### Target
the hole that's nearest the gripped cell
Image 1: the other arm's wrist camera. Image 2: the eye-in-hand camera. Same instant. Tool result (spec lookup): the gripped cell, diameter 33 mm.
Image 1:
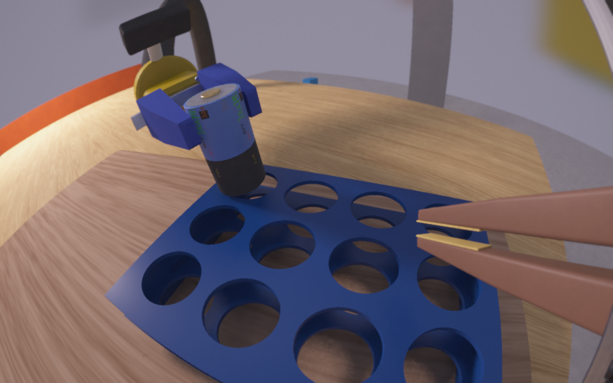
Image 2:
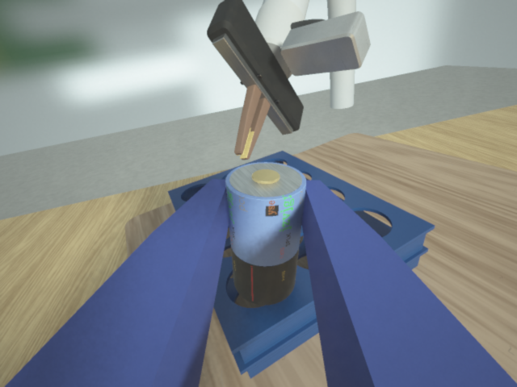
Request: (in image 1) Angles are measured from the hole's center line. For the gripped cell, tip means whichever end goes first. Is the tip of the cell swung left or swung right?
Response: It's swung right.
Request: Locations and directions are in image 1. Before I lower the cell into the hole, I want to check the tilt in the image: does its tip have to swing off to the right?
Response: No
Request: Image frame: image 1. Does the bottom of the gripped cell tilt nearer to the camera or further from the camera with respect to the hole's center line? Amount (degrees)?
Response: 3.9 deg further
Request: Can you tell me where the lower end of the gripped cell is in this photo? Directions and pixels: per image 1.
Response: [241, 179]
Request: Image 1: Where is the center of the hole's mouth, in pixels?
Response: [253, 184]
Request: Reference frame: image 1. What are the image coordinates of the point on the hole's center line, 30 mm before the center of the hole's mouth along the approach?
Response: [245, 143]
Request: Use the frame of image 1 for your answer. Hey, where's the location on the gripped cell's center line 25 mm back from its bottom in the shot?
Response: [229, 148]
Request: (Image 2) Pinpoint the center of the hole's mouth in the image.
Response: [254, 280]
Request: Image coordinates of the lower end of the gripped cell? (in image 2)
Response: [264, 277]
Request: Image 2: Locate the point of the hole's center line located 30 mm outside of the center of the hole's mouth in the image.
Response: [245, 241]
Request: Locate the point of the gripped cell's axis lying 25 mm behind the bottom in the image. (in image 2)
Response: [264, 243]
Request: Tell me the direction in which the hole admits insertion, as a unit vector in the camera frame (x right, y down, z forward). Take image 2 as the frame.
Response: [0.16, 0.84, 0.52]
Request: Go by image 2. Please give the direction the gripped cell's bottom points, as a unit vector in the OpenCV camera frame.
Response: [0.00, 0.86, 0.52]
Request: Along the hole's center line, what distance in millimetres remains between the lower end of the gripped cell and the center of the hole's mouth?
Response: 5.0 mm
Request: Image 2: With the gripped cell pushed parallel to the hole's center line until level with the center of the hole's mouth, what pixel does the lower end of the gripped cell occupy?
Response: [265, 283]
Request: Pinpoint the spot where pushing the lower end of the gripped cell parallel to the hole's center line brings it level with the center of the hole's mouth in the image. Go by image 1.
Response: [243, 185]
